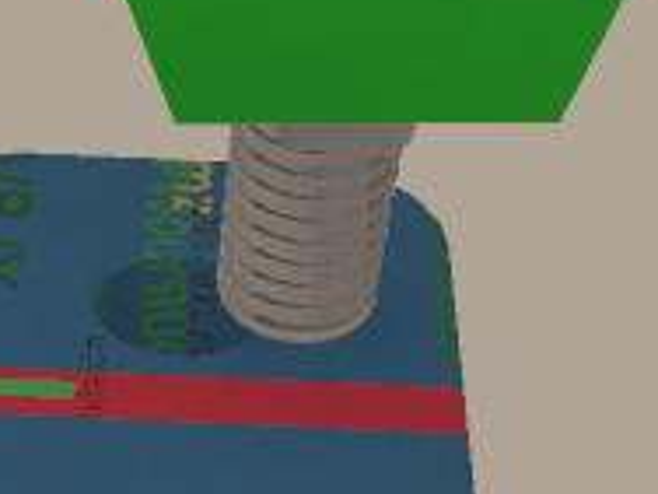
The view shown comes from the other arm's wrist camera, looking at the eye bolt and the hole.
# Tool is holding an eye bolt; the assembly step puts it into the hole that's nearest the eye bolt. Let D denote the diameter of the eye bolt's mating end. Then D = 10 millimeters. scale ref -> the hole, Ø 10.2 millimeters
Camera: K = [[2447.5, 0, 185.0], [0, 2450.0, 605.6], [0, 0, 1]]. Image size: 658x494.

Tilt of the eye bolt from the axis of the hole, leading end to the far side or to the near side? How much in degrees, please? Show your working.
Leading end at [295, 292]
10 mm back along its center line: [313, 160]
If it were straight, that would be at [307, 151]
The difference has a component of 8.8 px to the near side
At about 9.41 px/mm, that's 8.8 / 9.41 = 0.9 mm
Its tail end leans asin(0.9 / 10) = 5° that way, so its leading end points to the far side
Final answer: Far side, 5°

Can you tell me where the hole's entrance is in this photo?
[180, 301]

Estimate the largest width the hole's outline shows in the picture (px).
167 px

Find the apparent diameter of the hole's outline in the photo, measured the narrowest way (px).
98 px

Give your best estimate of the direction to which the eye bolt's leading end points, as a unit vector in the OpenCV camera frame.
[-0.07, 0.66, 0.74]

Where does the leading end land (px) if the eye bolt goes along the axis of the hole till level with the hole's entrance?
[294, 300]

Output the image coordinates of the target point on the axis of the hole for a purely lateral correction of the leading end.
[180, 293]
